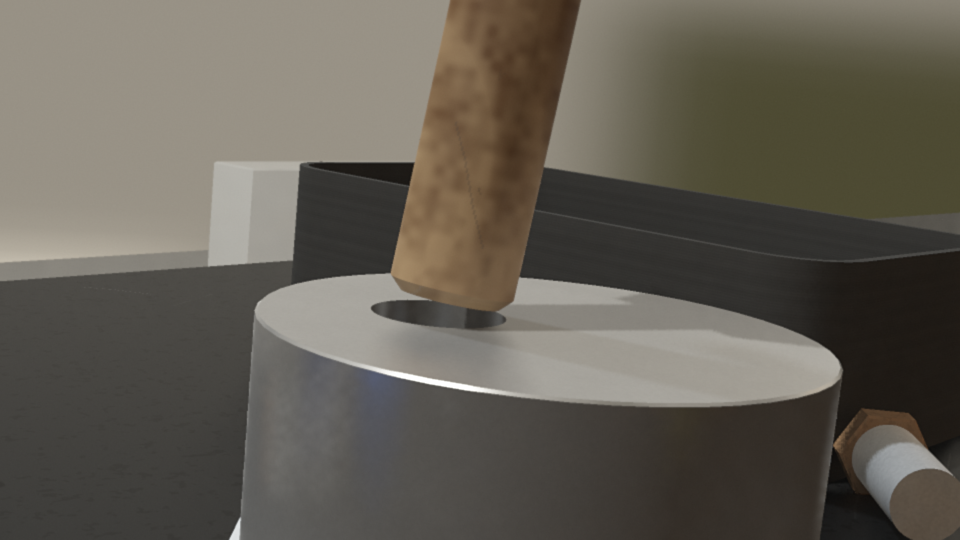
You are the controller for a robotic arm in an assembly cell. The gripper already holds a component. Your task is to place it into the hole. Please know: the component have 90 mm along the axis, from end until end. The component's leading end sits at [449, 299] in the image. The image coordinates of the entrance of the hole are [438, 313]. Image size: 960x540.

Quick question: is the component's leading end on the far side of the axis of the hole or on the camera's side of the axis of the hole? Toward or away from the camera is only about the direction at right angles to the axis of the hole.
Camera's side
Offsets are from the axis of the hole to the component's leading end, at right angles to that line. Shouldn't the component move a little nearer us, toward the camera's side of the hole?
No
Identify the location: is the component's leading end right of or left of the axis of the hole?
Right
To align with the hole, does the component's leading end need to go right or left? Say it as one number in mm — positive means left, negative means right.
1.6
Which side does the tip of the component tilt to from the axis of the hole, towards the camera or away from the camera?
Towards
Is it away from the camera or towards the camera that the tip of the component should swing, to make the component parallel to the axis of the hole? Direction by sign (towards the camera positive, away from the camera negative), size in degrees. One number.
-5
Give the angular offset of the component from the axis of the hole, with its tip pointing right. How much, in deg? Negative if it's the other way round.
-7
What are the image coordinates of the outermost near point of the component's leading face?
[450, 304]
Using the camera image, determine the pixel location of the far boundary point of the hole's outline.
[440, 301]
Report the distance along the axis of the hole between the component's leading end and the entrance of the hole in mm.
3.0 mm
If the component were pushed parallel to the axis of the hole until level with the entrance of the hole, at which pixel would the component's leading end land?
[448, 317]
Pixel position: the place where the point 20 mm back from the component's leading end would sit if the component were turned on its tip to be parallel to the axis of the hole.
[460, 176]
